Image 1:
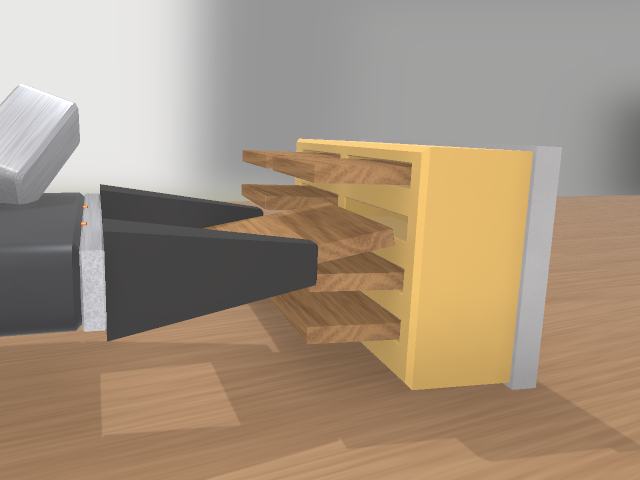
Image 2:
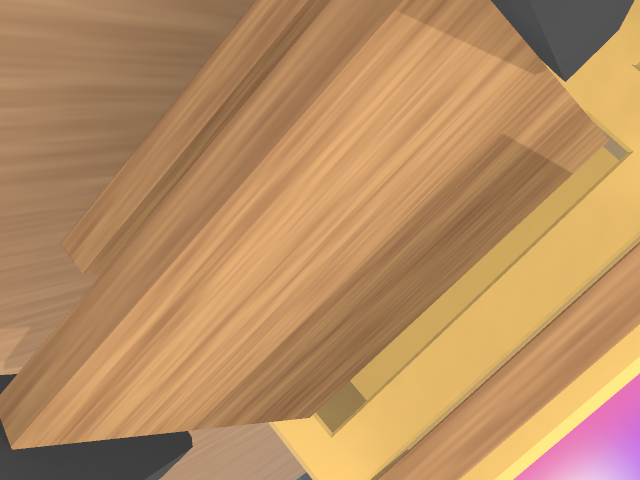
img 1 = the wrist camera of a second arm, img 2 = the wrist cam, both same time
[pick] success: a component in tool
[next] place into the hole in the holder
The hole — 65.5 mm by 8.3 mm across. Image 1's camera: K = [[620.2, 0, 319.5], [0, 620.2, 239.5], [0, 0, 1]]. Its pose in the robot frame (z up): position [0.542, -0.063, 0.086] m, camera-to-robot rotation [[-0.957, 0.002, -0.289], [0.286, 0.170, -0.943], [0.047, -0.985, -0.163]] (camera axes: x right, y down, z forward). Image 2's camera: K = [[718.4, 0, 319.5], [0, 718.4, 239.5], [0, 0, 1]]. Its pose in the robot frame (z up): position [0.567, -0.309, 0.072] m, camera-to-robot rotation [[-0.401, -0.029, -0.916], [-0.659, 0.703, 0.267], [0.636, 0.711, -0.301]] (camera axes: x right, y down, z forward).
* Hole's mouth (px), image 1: [371, 216]
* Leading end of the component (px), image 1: [358, 221]
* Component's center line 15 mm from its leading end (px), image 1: [321, 229]
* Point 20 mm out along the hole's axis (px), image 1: [322, 216]
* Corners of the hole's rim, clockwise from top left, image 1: [344, 197], [407, 217], [405, 241], [343, 216]
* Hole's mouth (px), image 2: [450, 284]
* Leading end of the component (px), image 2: [434, 277]
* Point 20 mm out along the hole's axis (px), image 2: [415, 288]
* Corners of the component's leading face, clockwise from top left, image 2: [292, 388], [579, 113], [609, 140], [310, 417]
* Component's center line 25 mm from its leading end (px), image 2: [350, 257]
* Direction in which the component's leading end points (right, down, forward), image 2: [0.55, 0.14, 0.82]
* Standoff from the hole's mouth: 5.5 mm
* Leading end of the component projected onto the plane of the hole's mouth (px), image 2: [443, 276]
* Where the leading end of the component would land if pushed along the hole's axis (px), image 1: [371, 221]
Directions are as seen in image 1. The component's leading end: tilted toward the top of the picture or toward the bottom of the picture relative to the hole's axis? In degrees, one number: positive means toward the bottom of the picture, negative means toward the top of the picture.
-12
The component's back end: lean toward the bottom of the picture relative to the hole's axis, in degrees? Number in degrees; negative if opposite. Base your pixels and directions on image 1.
12
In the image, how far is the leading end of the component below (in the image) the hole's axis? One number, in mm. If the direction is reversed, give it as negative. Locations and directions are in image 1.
1.7
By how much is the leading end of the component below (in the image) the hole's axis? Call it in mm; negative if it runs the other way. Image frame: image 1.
1.7
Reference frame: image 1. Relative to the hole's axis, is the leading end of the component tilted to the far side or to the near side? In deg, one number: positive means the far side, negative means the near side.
1
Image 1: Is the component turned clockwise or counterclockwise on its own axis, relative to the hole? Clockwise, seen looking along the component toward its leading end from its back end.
Clockwise
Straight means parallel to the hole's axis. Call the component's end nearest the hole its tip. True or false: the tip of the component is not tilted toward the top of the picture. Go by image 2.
True
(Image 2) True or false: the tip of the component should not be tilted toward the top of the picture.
False
